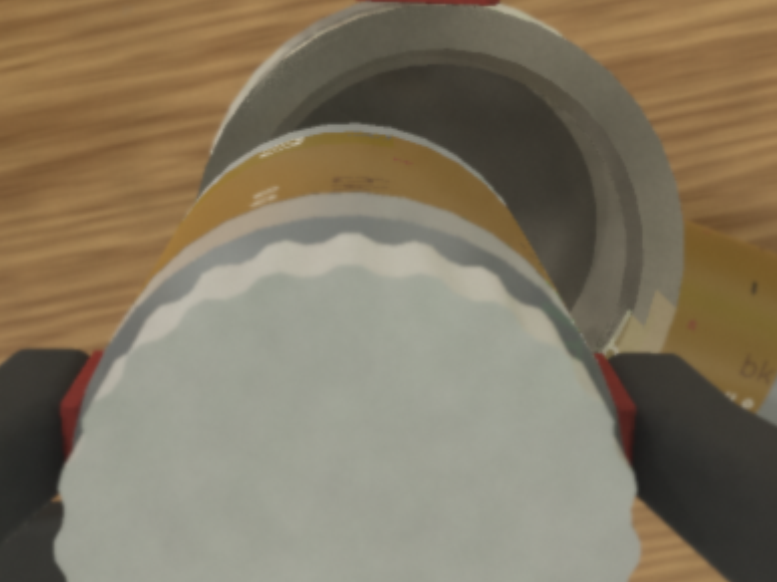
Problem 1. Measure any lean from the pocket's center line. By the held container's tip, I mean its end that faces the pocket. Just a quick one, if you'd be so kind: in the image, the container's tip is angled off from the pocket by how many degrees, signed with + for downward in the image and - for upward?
-2°
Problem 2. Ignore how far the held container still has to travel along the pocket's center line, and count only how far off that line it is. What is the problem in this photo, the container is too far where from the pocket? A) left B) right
A
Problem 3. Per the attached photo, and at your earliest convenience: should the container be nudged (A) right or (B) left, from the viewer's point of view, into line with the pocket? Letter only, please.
A
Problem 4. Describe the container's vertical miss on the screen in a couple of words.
Too far down
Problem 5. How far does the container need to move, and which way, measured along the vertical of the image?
6 mm toward the top
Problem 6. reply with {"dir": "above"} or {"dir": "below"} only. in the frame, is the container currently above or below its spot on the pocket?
{"dir": "below"}
